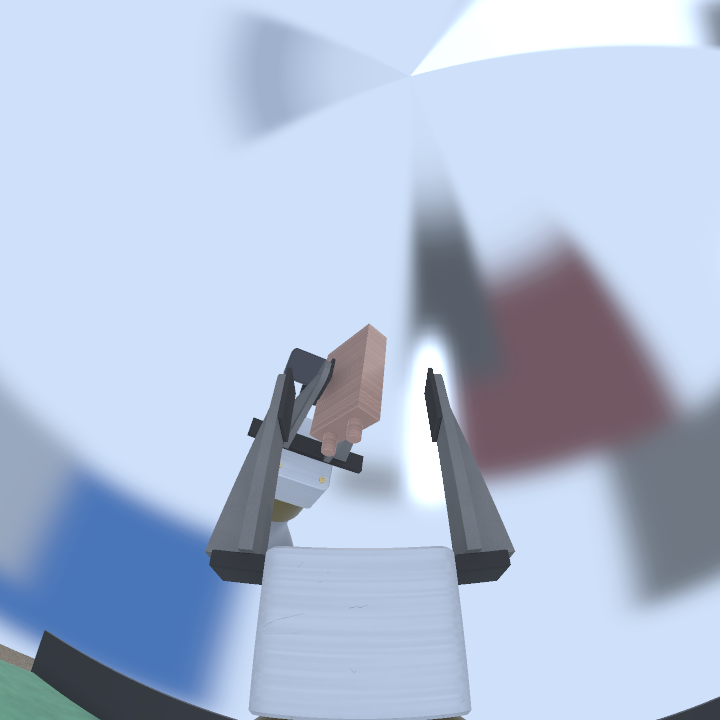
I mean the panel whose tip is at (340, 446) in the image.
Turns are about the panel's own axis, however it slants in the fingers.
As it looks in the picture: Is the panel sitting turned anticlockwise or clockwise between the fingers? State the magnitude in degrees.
clockwise, 19°

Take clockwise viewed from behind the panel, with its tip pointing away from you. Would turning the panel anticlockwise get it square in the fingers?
no
